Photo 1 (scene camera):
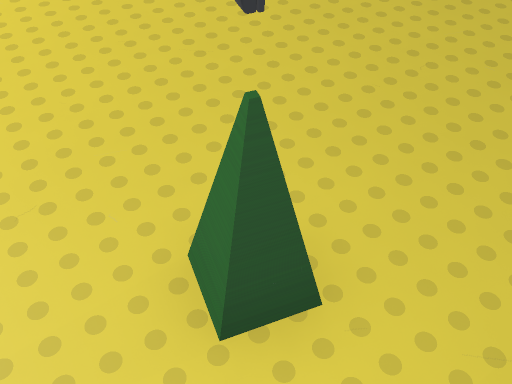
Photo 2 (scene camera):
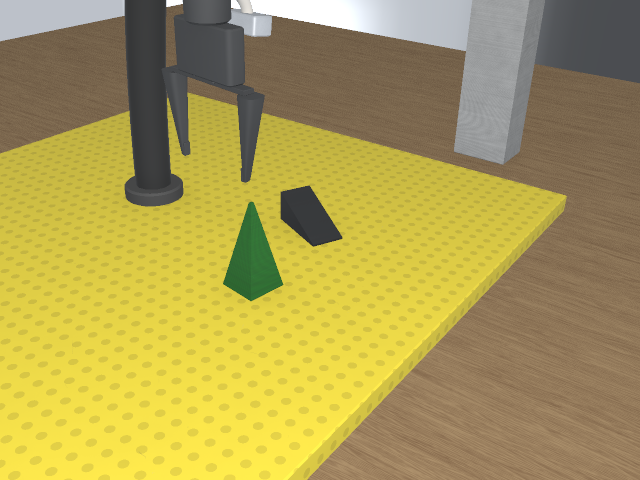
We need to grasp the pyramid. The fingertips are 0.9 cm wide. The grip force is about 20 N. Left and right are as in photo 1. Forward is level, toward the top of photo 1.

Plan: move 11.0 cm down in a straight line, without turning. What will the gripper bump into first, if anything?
The pyramid
